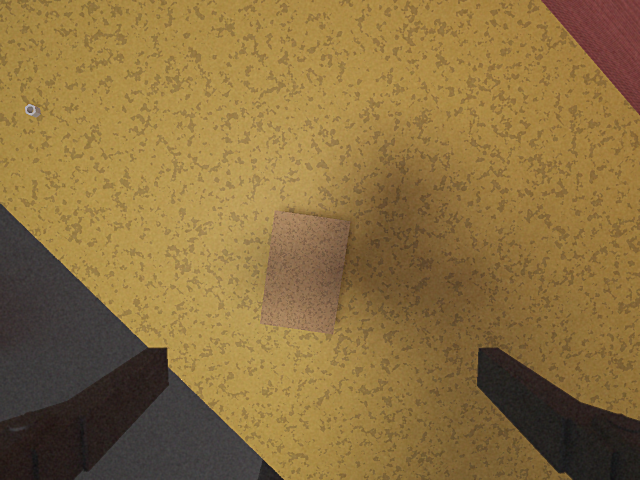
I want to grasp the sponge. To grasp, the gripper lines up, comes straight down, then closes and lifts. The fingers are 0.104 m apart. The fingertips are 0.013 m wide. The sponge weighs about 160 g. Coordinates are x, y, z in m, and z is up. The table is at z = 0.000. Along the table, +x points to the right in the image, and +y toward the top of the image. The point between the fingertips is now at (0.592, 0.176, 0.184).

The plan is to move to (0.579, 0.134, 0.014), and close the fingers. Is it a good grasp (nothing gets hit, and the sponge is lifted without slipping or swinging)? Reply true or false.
true

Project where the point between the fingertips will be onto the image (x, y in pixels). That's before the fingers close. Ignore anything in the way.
(307, 315)

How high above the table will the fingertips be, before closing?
0.014 m

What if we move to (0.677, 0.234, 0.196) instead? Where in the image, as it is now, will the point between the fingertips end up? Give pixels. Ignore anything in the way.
(631, 189)

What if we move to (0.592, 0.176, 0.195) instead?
(322, 387)

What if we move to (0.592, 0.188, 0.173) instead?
(322, 320)

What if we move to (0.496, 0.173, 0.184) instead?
(38, 375)
